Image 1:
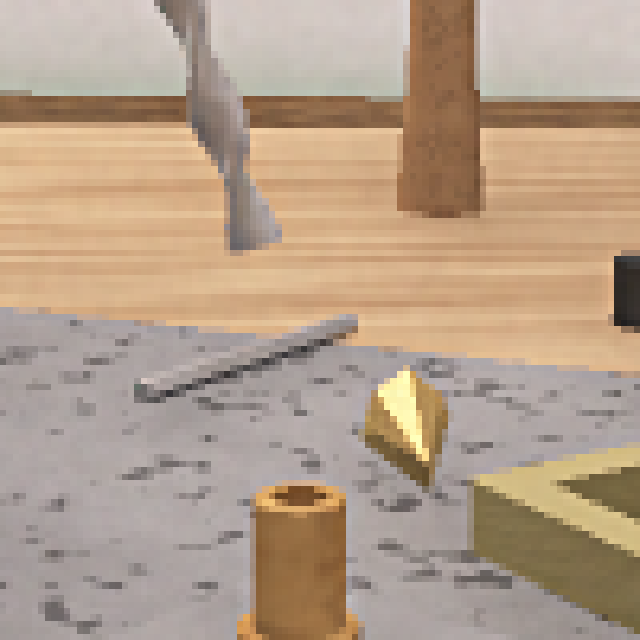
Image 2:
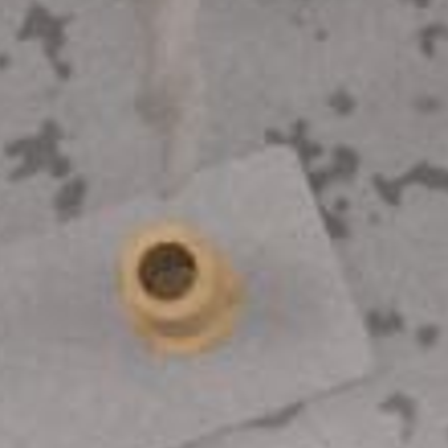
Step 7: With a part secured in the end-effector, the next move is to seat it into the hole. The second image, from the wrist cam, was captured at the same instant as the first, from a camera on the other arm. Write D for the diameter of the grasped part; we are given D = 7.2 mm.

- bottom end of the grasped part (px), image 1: (256, 244)
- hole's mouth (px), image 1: (299, 496)
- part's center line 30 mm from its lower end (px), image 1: (188, 24)
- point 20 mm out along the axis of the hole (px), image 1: (300, 348)
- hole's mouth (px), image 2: (167, 271)
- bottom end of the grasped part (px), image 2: (178, 172)
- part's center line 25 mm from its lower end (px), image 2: (161, 16)
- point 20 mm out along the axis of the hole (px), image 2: (148, 238)
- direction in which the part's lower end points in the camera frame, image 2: [-0.03, 0.46, 0.89]
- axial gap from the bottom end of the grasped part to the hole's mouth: 33.2 mm
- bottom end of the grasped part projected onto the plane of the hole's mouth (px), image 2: (203, 239)
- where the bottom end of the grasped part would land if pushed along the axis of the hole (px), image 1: (255, 492)

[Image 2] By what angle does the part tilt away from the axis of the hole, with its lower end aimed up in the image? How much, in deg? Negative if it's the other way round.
-17

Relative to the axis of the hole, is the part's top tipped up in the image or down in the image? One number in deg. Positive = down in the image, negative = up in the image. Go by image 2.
-17

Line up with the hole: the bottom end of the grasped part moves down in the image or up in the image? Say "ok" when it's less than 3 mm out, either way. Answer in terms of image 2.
down

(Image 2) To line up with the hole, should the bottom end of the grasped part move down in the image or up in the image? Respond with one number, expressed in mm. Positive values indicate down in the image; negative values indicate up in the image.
4.0

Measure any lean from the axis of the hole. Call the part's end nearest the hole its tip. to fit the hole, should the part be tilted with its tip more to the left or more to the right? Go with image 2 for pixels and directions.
right

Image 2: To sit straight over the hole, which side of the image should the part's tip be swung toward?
Right
